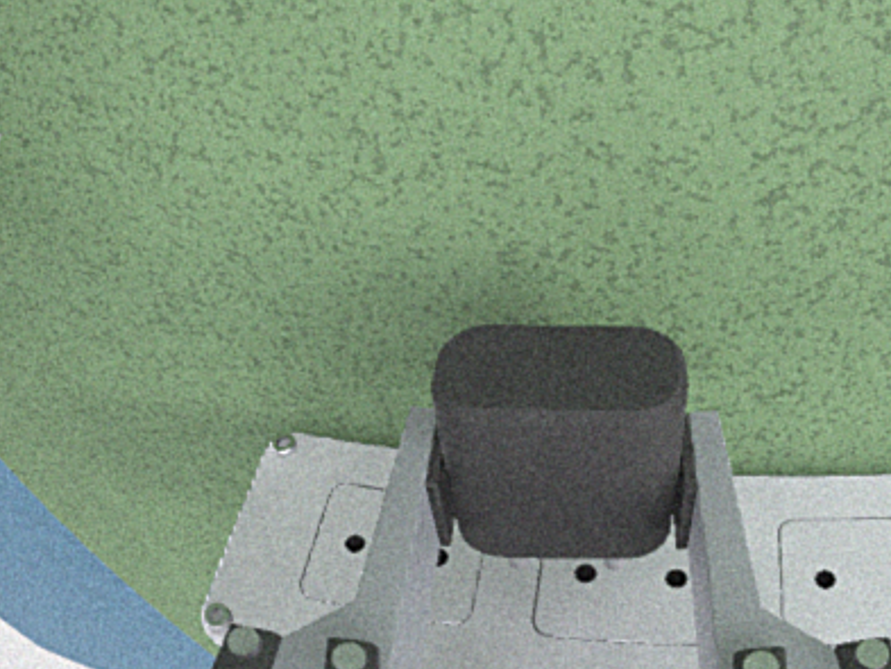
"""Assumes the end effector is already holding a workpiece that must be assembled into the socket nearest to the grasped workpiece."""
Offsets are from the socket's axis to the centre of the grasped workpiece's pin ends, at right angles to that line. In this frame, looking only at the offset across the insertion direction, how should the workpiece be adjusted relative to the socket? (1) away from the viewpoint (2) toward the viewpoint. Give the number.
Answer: 1
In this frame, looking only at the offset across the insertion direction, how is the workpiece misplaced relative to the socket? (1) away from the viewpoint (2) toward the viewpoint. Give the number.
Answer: 2
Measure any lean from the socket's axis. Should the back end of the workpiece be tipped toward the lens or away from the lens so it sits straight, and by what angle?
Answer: Toward the lens, 6.2°
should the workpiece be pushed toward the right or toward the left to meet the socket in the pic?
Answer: toward the right
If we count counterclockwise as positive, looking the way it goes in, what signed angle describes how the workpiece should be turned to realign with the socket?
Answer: -5.2°
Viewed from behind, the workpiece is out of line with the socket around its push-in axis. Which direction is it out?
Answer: Counterclockwise
